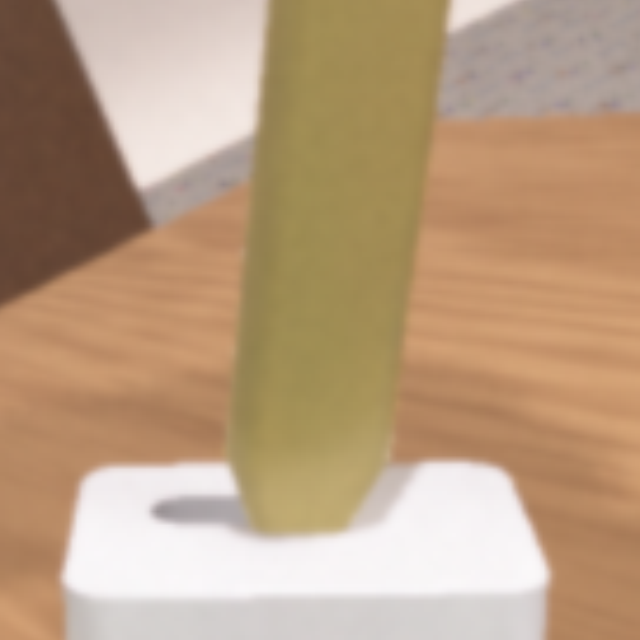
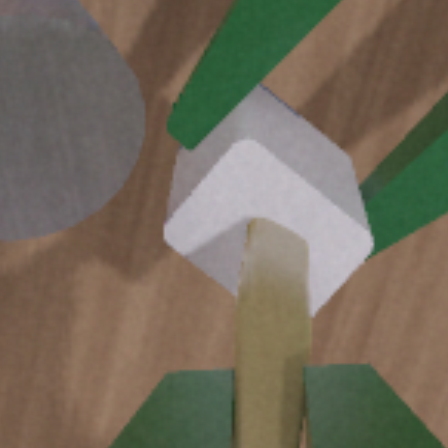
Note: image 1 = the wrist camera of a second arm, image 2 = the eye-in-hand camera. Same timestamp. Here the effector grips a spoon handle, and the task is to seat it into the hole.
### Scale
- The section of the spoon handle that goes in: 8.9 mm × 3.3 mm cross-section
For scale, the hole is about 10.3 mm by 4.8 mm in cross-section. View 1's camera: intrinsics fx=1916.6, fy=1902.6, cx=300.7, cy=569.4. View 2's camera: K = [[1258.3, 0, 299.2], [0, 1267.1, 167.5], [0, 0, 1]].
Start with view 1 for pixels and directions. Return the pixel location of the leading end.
(299, 526)
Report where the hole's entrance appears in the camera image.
(243, 509)
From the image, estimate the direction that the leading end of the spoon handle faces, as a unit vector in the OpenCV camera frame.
[-0.10, 0.89, 0.43]
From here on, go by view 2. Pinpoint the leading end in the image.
(278, 231)
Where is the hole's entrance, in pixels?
(276, 262)
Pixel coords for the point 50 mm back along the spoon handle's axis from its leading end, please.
(271, 353)
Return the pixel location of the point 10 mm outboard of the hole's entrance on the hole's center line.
(278, 290)
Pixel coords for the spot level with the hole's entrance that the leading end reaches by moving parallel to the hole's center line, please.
(278, 230)
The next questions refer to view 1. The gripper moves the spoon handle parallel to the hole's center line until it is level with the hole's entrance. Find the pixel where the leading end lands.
(299, 533)
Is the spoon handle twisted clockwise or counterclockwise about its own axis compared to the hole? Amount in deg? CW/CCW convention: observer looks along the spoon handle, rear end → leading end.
counterclockwise, 13 deg
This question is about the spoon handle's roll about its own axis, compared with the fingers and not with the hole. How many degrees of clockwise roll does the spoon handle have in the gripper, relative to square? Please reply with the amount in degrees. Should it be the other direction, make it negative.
29
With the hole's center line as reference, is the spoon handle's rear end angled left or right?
right
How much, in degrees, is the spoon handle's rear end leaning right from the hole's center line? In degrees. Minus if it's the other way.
6
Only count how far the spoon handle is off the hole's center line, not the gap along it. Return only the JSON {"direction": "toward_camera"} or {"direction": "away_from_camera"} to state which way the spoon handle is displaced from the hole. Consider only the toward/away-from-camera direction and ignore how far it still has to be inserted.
{"direction": "toward_camera"}
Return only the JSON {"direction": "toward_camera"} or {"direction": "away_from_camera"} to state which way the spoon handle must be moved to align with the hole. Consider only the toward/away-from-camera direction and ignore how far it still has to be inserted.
{"direction": "away_from_camera"}
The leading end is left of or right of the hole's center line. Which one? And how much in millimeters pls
right, 3.0 mm
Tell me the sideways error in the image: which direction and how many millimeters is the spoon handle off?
Right, 3.0 mm
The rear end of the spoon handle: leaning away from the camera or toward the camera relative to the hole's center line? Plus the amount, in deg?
toward, 3 deg
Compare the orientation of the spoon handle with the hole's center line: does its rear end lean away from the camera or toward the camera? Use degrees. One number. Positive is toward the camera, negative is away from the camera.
3
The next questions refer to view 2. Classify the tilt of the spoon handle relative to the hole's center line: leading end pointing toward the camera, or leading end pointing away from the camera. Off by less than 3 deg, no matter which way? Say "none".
away
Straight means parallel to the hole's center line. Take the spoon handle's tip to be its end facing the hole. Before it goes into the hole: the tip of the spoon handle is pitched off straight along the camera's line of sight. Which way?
Away from the lens
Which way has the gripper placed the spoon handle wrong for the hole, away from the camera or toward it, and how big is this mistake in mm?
Toward the camera, 4.7 mm.
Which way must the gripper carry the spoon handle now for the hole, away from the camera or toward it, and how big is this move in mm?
Away from the camera, 4.7 mm.
